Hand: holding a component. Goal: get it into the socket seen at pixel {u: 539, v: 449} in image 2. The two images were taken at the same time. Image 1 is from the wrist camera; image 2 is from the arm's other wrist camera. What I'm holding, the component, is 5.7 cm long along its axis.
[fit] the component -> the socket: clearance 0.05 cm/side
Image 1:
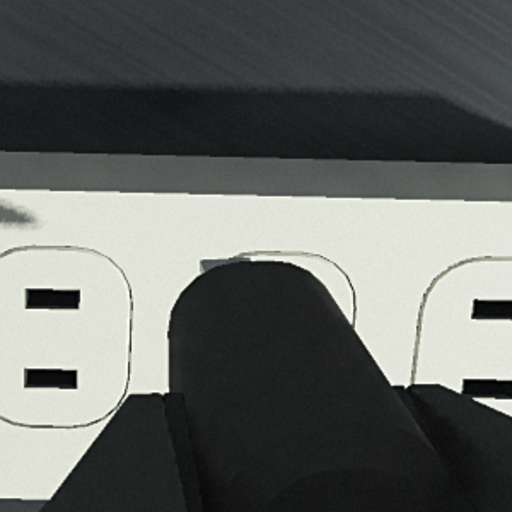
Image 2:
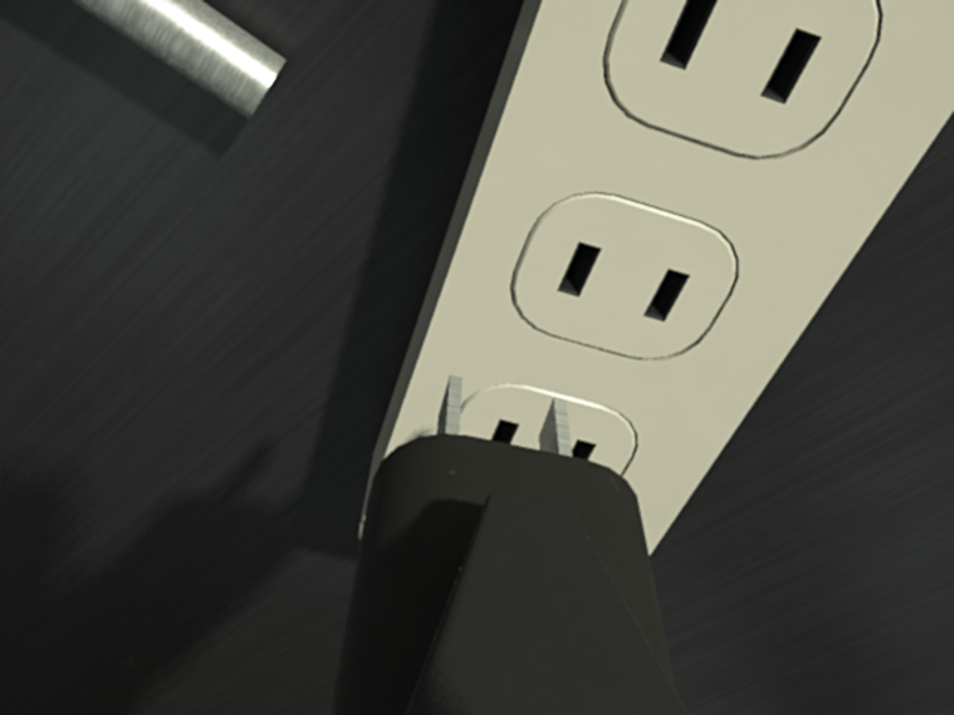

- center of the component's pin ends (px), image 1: [224, 309]
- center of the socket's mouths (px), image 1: [51, 339]
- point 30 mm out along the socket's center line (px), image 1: [44, 444]
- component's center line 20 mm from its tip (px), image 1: [254, 382]
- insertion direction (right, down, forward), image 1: [0.00, -0.28, 0.96]
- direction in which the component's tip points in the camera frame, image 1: [-0.05, -0.28, 0.96]
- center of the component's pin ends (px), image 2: [501, 405]
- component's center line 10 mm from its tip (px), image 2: [502, 460]
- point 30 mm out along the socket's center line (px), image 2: [545, 610]
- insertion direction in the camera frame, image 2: [0.03, -0.60, 0.80]
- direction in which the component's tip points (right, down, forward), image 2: [0.02, -0.56, 0.83]
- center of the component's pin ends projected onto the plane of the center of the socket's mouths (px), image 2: [502, 315]
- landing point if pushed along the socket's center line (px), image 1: [208, 255]

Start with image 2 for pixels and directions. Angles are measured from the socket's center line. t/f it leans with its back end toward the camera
true

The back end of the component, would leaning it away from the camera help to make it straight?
Yes

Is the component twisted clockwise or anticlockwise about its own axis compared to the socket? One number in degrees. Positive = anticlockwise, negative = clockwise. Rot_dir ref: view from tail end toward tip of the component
3.6

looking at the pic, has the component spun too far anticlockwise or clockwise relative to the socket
anticlockwise

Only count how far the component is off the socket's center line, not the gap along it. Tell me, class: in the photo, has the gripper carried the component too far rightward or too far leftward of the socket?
It has carried it too far leftward.

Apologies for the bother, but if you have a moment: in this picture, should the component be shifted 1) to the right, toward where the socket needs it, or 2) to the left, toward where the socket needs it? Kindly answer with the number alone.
1

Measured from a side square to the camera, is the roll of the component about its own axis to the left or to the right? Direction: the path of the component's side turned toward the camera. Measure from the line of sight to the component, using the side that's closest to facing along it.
right

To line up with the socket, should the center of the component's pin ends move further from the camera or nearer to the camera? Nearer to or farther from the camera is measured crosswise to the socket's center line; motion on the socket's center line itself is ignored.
further

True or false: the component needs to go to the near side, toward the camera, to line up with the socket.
False
